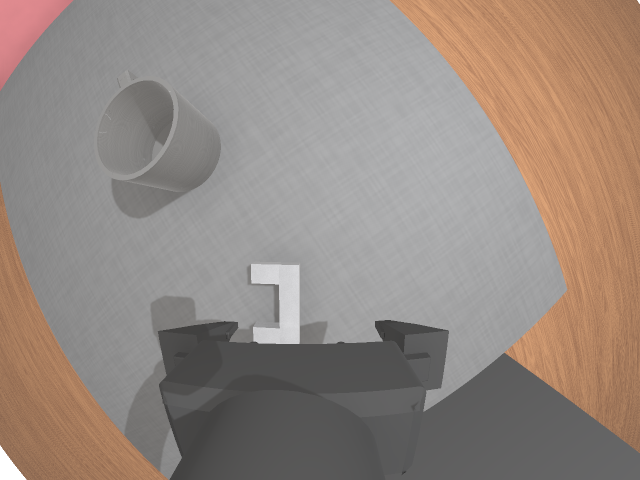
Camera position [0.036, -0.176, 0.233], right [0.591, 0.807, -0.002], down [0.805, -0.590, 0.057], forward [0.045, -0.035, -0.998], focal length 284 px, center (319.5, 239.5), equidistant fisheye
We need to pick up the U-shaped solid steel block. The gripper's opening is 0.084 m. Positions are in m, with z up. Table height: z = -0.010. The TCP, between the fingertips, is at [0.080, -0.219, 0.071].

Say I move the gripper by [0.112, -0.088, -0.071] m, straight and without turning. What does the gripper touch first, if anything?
Nothing
